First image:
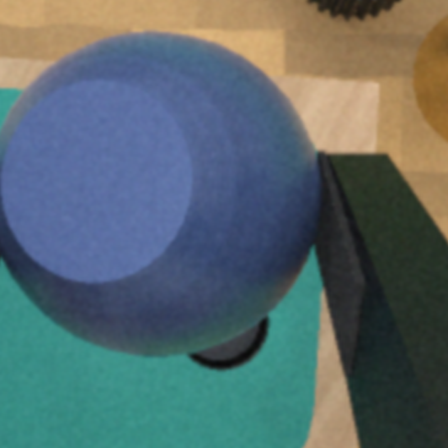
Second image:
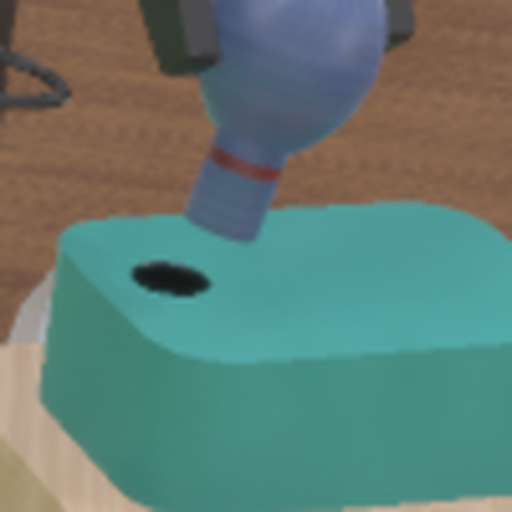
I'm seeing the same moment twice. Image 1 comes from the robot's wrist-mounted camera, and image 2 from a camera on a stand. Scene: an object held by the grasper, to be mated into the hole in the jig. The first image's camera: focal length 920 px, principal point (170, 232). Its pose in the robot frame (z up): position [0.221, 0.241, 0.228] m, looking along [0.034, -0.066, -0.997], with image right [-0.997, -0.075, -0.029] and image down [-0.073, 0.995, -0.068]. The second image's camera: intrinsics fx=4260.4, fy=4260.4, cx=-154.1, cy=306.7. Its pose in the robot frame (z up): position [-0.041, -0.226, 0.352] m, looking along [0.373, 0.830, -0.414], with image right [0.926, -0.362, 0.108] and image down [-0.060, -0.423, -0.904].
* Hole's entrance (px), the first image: (221, 322)
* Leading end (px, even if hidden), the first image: (235, 213)
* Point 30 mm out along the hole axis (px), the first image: (230, 332)
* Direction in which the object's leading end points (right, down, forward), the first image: [0.29, 0.03, 0.96]
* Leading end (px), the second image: (219, 228)
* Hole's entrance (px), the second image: (170, 278)
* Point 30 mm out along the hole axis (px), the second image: (201, 75)
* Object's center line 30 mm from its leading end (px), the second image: (298, 19)
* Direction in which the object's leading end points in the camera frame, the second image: [-0.32, 0.91, 0.26]
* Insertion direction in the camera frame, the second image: [-0.11, 0.90, 0.41]
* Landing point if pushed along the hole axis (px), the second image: (205, 315)
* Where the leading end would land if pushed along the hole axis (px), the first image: (230, 223)
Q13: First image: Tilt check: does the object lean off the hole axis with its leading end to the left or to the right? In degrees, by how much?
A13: Right, 15°
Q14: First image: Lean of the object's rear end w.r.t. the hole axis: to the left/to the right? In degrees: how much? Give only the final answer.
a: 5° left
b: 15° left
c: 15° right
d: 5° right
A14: b
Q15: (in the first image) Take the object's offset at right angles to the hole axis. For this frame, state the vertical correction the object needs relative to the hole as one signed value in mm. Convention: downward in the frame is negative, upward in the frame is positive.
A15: -11.8 mm
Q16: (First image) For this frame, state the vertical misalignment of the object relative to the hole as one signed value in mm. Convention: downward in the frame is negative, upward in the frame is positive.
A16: +11.8 mm
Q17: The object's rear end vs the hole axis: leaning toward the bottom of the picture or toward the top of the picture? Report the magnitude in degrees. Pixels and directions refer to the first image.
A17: Down, 2°
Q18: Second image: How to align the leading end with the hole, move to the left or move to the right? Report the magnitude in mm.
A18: Left, 5.5 mm
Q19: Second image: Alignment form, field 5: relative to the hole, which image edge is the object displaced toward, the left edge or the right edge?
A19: Right edge
